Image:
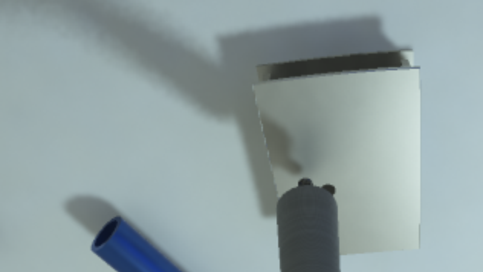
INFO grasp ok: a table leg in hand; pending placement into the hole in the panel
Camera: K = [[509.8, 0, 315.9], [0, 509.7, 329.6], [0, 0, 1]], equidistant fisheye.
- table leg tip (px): (305, 183)
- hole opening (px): (327, 190)
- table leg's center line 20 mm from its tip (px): (307, 216)
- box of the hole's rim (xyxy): [319, 184, 335, 196]
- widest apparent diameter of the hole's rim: 16 px
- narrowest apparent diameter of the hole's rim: 13 px
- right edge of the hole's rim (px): (335, 190)
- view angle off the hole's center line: 36.9°
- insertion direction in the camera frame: [0.00, -0.79, 0.61]
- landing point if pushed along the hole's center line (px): (305, 176)
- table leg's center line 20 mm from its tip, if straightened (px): (304, 216)
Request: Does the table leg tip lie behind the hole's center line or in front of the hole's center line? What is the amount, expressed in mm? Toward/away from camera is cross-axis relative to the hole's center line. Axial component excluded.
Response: 7.0 mm in front
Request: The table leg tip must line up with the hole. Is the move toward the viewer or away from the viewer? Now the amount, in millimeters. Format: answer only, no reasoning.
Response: 7.0 mm away
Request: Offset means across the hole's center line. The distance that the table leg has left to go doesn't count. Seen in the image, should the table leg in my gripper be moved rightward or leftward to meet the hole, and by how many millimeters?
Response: Rightward, 8.8 mm
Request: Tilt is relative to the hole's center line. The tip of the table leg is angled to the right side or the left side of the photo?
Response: It is angled to the left side.
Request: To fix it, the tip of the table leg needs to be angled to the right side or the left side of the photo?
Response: It needs to be angled to the right side.
